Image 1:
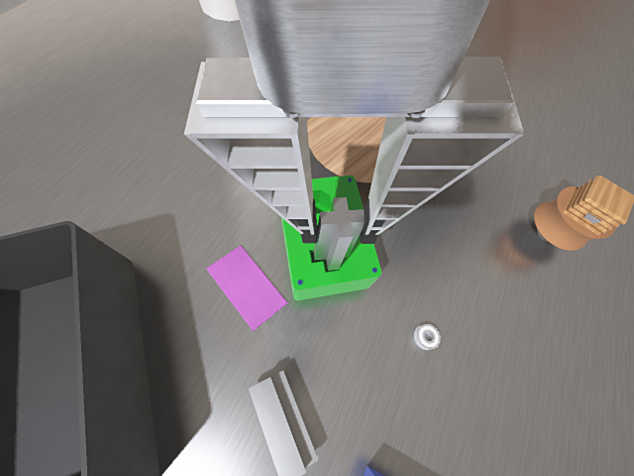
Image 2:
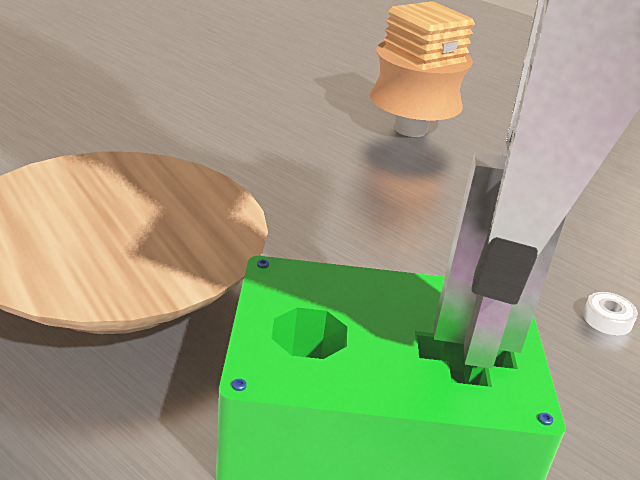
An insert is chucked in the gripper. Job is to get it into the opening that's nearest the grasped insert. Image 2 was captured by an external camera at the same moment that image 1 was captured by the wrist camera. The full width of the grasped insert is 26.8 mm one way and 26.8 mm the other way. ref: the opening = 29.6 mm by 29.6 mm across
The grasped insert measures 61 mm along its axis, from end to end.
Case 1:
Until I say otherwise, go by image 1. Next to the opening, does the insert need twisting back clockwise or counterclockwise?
counterclockwise
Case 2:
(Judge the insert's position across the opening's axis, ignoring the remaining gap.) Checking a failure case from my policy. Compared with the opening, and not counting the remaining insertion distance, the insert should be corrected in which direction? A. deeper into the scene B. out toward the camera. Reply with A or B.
A
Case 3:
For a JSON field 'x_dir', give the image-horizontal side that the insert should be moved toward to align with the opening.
left
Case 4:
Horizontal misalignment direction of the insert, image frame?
right
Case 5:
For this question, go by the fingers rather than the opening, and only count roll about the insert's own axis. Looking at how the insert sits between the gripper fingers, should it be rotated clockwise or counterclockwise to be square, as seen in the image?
Clockwise
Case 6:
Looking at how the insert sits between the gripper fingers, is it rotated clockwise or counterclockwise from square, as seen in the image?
Counterclockwise
